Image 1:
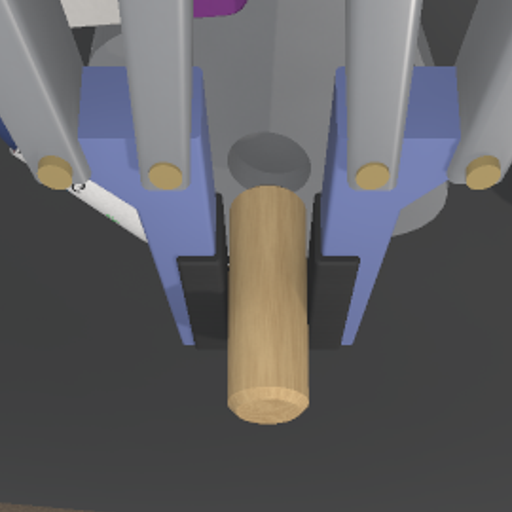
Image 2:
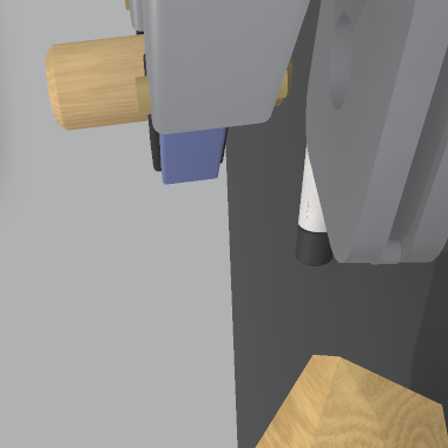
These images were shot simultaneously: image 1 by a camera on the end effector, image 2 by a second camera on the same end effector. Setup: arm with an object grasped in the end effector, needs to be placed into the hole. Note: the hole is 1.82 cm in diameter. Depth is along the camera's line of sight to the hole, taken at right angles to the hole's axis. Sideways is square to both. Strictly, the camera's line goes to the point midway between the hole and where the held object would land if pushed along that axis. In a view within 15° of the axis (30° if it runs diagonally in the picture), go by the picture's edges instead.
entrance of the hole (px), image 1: [269, 166]
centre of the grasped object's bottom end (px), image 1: [267, 206]
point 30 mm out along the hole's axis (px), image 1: [252, 289]
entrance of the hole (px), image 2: [340, 62]
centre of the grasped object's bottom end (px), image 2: [284, 62]
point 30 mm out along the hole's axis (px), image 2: [189, 63]
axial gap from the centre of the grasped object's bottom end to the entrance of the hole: 11.4 mm
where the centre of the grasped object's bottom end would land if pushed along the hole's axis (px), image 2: [342, 61]
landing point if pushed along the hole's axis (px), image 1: [274, 160]
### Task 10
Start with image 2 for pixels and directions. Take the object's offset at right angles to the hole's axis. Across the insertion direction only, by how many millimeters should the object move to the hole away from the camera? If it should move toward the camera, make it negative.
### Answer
+2.1 mm
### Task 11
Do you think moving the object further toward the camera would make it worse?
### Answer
Yes
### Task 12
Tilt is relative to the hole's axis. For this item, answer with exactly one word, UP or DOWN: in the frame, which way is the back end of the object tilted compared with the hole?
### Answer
DOWN
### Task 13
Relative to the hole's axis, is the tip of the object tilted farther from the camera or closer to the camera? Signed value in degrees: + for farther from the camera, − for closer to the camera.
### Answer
3.3
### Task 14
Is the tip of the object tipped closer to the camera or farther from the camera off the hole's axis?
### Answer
farther
